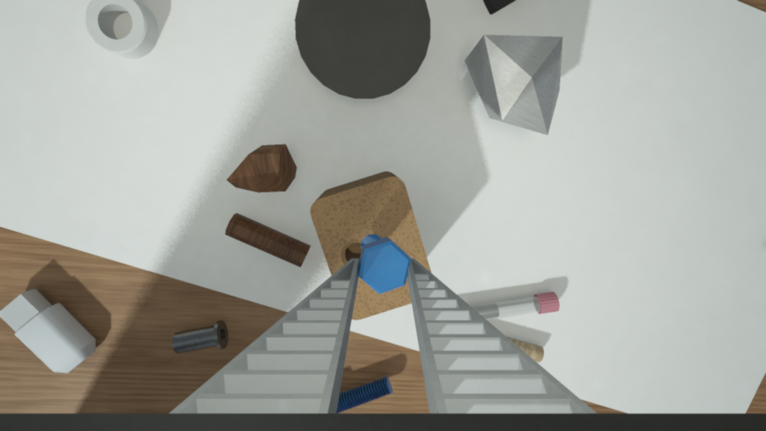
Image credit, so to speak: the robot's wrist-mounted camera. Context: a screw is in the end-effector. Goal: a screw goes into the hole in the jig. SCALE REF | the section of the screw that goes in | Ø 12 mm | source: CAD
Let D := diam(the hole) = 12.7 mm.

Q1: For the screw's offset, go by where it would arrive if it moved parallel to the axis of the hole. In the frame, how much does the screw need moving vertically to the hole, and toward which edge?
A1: 6.7 mm, toward the bottom edge
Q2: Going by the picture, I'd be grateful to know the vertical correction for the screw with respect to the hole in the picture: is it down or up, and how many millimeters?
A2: Down, 6.7 mm
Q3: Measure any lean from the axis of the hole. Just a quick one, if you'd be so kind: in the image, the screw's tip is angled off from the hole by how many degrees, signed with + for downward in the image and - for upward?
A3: +3°
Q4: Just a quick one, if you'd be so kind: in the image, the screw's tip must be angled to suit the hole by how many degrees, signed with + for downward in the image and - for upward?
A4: -3°
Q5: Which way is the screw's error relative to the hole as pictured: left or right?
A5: Right
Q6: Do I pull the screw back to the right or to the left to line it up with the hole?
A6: left
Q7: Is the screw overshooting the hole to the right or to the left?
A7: right
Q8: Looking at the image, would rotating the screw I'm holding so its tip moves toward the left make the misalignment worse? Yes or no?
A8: Yes
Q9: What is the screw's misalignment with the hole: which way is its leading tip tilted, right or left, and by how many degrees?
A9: Left, 4 degrees
